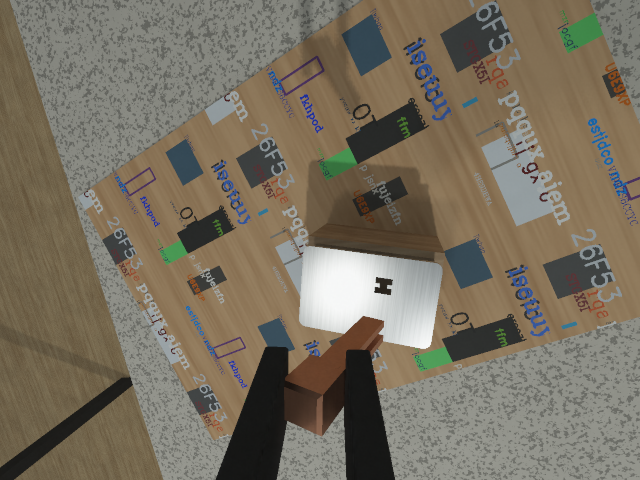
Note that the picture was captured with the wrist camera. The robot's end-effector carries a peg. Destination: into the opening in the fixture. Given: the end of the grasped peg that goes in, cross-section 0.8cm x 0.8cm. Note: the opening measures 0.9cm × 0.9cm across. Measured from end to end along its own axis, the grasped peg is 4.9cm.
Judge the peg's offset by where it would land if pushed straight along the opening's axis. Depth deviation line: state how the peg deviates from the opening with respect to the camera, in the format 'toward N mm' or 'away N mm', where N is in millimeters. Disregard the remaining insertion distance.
toward 5.7 mm
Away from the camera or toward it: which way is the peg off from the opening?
toward
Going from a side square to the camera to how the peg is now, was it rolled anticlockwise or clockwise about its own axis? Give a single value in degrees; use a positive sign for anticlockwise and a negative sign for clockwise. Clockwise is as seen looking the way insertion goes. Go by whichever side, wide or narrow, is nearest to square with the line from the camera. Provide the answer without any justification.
34
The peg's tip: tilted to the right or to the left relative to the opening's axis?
right
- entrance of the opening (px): [383, 286]
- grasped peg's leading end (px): [373, 328]
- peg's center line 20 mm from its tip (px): [349, 354]
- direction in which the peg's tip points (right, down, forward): [0.49, -0.18, 0.85]
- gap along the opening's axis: 62.2 mm
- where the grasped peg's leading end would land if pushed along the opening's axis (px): [384, 275]
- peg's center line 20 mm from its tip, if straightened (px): [366, 358]
